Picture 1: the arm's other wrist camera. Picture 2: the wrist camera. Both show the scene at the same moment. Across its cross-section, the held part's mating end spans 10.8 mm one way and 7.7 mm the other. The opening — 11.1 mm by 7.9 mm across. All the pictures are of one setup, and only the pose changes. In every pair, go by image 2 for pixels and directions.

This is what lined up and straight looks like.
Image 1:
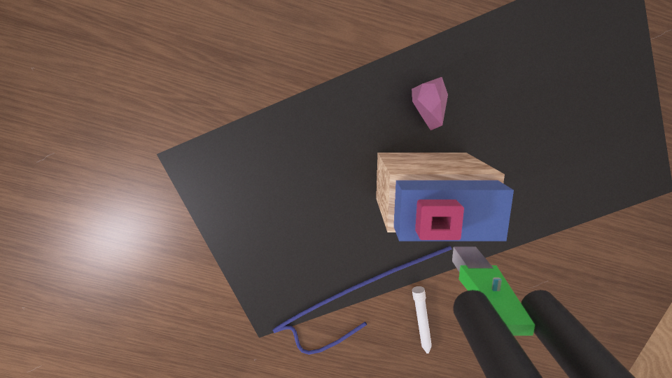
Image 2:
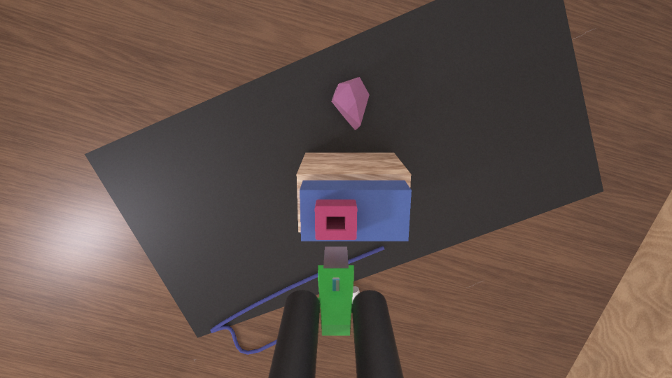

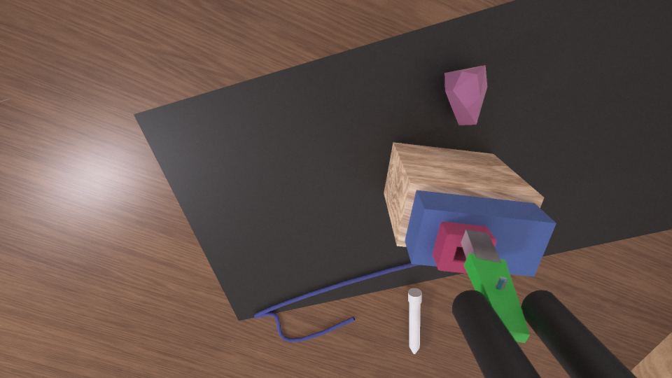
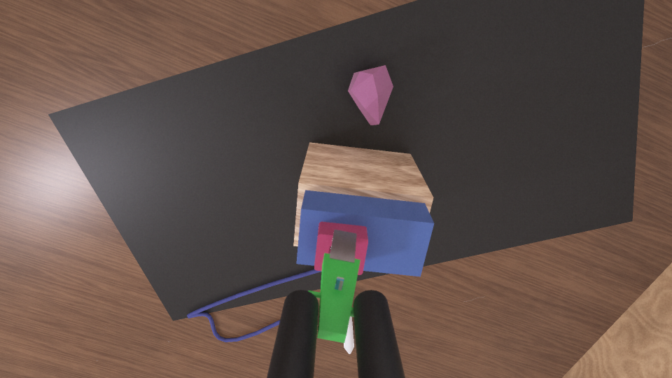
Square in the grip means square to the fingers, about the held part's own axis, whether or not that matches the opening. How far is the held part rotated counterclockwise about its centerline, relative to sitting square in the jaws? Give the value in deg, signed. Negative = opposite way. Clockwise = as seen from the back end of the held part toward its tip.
-9.1

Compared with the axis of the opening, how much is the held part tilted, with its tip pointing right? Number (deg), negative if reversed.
4.6

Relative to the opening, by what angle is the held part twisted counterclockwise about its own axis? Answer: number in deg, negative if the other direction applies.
-2.9
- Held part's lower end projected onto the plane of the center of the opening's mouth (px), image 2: (344, 236)
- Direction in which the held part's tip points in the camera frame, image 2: [0.09, -0.47, 0.87]

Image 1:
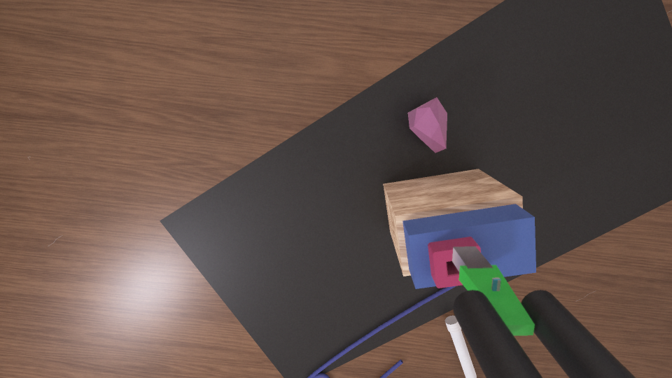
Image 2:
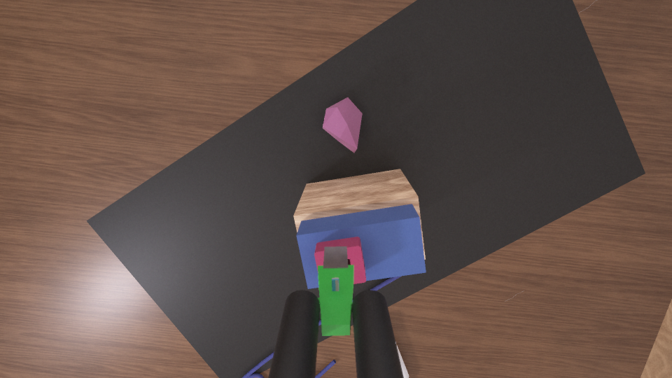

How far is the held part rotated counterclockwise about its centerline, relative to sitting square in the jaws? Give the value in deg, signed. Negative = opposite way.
1.6

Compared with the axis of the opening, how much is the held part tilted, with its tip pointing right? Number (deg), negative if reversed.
-1.6

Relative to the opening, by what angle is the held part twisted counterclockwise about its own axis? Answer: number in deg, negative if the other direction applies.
-8.2
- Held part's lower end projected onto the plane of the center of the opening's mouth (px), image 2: (336, 243)
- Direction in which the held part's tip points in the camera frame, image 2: [0.00, -0.29, 0.96]
